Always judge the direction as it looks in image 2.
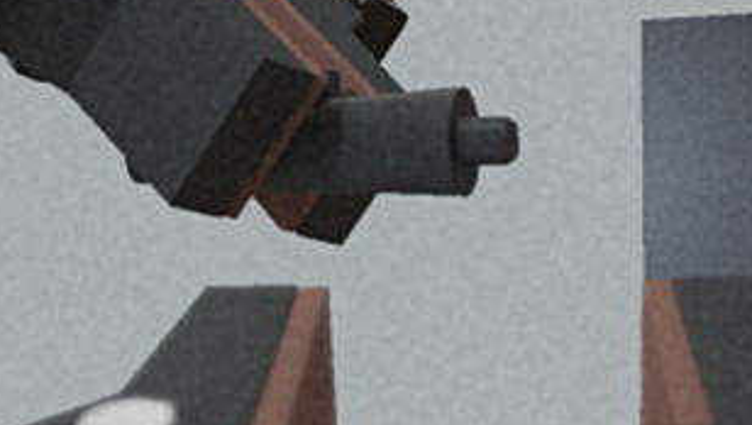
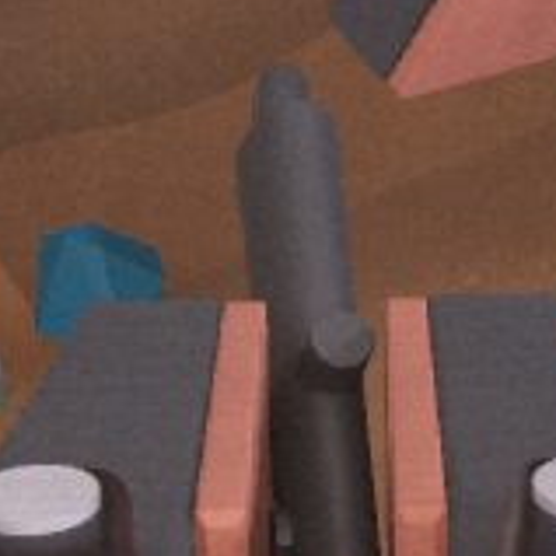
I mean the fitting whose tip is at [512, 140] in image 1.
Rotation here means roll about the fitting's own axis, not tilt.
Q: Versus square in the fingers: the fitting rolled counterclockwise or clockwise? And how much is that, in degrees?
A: clockwise, 13 deg
